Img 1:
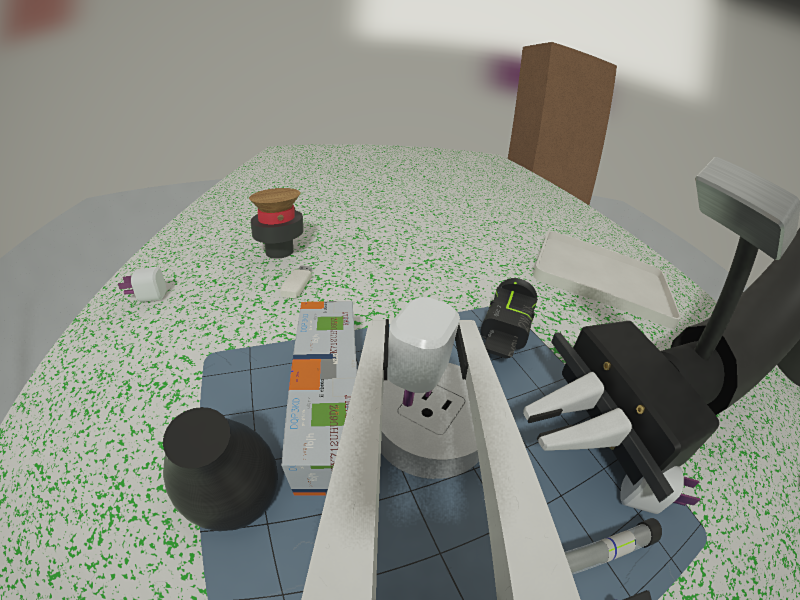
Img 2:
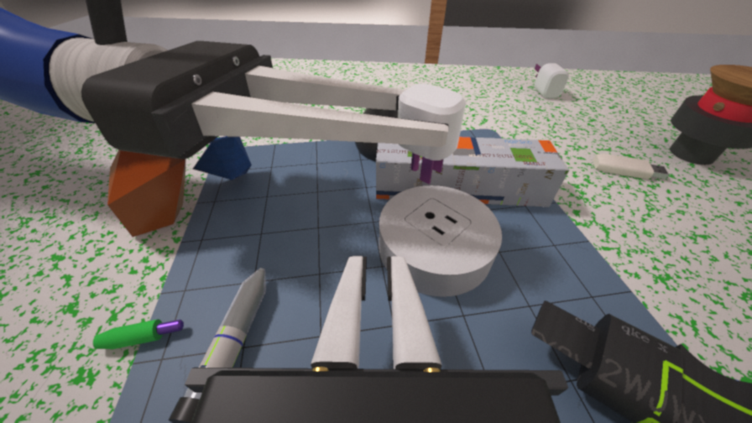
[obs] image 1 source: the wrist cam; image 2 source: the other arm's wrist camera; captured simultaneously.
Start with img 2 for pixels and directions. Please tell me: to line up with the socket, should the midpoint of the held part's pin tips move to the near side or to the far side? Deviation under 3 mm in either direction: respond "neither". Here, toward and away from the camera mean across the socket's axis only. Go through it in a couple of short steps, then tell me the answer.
Img 2: lower end at (423, 173), socket at (437, 220)
Img 1: lower end at (412, 395), socket at (432, 405)
Let g be the gap along the axis, d the offset away from img 2's camera, and s the offset to the right in img 2
s ≈ -13.2 mm
In img 2 it looks 25.3 mm out along the axis: 0.71 g + 0.7 d + 0.03 s = 25.3
In img 1 it looks -10.2 mm across the axis (right is positive): -0.98 d - 0.19 s = -10.2
Solving: g = 23.4 mm, d = 13.0 mm
=> near side
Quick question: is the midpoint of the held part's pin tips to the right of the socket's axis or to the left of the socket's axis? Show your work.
Lower end at (423, 173), socket at (437, 220)
Gap along the axis ≈ 23.5 mm
Pushed straight in, it lands at (418, 202)
Its miss has a component of 21.7 px left
Scale that way ≈ 1.64 px/mm
Offset = 21.7 / 1.64 = 13.2 mm
=> left
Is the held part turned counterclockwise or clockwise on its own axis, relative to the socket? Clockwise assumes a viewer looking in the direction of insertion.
counterclockwise
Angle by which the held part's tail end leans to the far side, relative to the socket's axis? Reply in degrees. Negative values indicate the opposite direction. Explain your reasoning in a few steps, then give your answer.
If it were straight, the held part would be seen about 53° from end-on
It's seen about 52° from end-on
Its tail end leans 53 - 52 = 1° to the near side, so its lower end points to the far side
=> -1
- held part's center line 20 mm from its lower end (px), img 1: (418, 365)
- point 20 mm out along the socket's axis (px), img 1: (437, 381)
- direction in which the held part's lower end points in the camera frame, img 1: [-0.09, 0.82, 0.56]
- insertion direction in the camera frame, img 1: [-0.07, 0.83, 0.55]
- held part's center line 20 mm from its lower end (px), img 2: (426, 143)
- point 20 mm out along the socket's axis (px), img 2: (443, 195)
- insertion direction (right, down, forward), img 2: [-0.01, 0.72, 0.70]
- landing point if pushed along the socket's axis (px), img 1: (408, 423)
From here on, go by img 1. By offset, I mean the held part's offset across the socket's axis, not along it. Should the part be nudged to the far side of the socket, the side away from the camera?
Yes
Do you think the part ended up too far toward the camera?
Yes
